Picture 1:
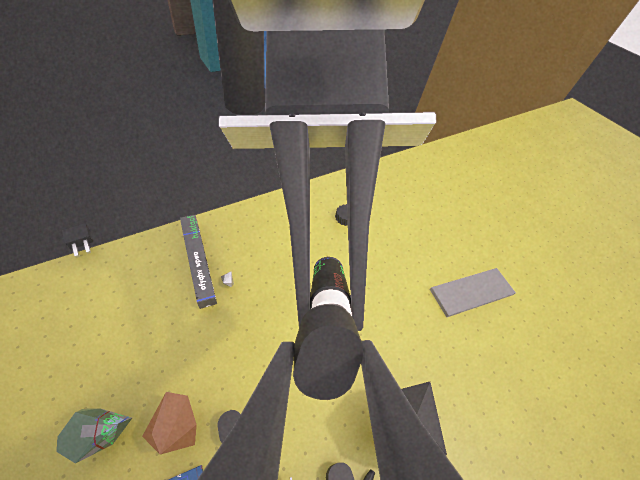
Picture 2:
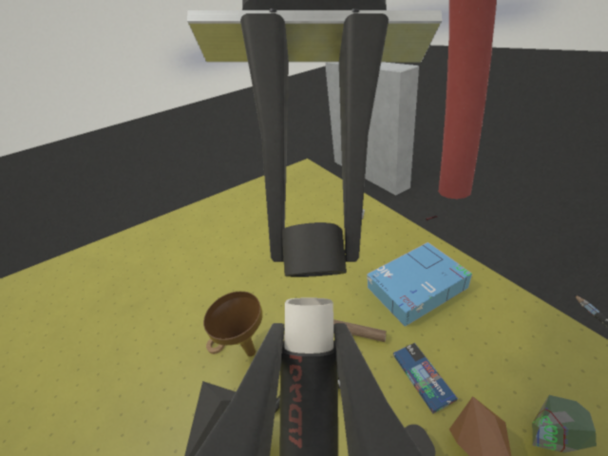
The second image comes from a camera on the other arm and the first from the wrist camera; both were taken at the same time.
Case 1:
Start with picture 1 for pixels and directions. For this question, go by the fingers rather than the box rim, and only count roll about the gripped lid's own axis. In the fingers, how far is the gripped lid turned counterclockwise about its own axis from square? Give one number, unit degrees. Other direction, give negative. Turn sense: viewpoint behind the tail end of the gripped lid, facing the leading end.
-18

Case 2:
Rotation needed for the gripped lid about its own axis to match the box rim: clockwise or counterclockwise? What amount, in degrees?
18° counterclockwise

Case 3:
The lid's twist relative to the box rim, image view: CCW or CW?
CW

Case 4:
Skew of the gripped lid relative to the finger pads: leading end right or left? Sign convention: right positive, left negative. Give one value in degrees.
-4

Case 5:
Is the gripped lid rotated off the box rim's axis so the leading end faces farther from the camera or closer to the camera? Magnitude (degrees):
5° closer

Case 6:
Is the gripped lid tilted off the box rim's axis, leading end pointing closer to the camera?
Yes

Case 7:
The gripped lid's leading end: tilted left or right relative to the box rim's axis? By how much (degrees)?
4° left

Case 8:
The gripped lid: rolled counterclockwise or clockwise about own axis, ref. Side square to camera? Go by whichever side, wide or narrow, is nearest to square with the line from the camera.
Clockwise

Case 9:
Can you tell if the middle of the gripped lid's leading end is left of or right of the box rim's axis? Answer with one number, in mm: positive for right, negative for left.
-2.9

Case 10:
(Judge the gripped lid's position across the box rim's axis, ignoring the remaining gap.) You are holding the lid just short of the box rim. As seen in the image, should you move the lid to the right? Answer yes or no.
Yes
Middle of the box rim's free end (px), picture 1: [331, 327]
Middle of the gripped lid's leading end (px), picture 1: [324, 337]
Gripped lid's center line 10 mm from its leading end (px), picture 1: [326, 351]
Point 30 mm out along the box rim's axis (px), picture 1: [333, 364]
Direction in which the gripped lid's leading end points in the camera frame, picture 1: [-0.08, -0.22, 0.97]
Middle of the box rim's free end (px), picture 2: [309, 301]
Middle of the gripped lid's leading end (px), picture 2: [316, 274]
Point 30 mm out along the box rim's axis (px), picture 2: [309, 223]
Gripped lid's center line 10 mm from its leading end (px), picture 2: [314, 249]
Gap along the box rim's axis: 10.1 mm
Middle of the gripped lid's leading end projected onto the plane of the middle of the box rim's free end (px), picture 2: [316, 301]
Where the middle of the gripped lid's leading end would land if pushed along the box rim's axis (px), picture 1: [324, 327]
